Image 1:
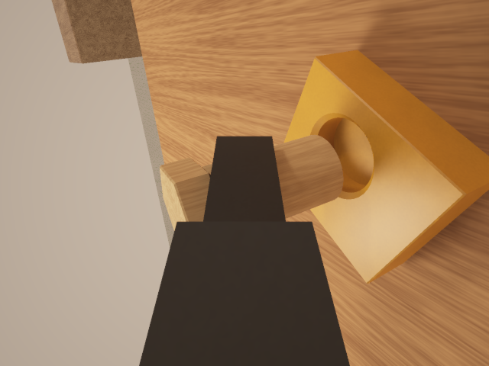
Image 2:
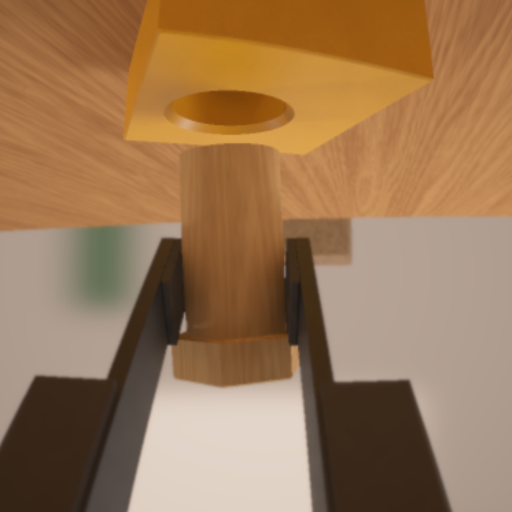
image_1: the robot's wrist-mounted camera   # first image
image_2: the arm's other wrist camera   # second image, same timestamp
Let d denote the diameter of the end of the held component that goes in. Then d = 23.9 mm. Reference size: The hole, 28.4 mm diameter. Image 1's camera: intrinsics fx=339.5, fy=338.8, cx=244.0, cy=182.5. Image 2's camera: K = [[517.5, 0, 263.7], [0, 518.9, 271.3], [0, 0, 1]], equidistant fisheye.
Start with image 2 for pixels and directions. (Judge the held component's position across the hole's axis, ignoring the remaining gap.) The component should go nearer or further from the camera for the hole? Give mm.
Further, 2.4 mm.

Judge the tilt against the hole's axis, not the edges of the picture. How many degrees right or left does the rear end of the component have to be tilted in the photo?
3° left.

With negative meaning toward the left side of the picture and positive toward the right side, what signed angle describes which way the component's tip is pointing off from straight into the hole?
-3°

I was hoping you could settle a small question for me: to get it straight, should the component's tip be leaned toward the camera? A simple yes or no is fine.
No
